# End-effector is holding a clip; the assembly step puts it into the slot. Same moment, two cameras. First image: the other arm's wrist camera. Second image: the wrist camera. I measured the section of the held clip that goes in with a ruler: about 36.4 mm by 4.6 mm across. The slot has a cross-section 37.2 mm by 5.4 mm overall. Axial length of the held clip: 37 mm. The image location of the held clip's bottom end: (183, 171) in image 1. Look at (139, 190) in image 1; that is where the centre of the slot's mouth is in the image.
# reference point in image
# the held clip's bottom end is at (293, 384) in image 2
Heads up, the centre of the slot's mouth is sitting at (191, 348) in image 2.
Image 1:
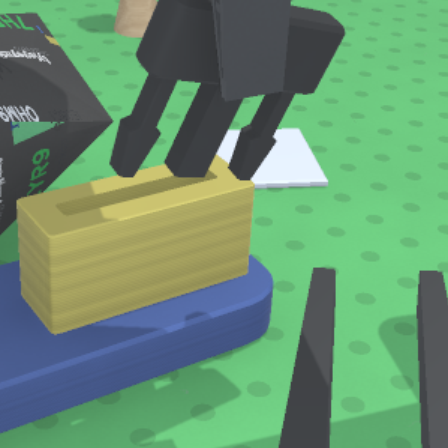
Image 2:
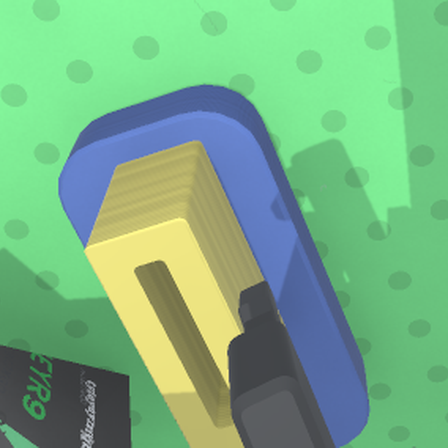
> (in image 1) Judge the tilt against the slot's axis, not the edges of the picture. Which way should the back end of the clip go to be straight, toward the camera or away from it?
Away from the camera, by 2°.
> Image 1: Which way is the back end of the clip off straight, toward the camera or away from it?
Toward the camera, by 2°.
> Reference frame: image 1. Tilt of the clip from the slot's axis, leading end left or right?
Left
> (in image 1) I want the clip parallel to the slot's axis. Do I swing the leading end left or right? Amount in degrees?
Right, 21 deg
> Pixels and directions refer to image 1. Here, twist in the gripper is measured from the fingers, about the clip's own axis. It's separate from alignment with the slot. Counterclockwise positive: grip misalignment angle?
+19°
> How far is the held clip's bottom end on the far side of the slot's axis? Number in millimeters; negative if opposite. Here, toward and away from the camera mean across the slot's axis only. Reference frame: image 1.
-15.8
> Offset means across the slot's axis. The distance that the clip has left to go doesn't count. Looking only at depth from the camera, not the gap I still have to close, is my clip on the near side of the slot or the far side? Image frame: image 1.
It's on the near side.
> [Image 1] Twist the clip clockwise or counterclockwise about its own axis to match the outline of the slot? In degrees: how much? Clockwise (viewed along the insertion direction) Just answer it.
Clockwise, 1 deg
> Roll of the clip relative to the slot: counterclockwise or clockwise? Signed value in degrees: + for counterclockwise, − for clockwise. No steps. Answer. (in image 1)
1
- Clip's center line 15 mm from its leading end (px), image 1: (214, 107)
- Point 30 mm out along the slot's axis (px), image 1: (141, 58)
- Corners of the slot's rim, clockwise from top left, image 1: (53, 204), (206, 167), (219, 177), (65, 216)
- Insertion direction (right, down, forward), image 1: [-0.07, 0.87, 0.48]
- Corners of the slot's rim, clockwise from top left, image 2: (132, 268), (163, 258), (245, 421), (216, 429)
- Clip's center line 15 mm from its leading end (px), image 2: (306, 443)
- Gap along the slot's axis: 13.1 mm
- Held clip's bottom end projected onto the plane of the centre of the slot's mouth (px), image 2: (292, 319)
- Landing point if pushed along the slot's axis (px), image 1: (181, 229)
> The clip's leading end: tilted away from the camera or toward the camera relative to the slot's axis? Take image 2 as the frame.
Away
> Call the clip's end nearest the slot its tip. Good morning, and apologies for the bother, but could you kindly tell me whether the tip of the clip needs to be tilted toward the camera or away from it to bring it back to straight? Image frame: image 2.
Toward
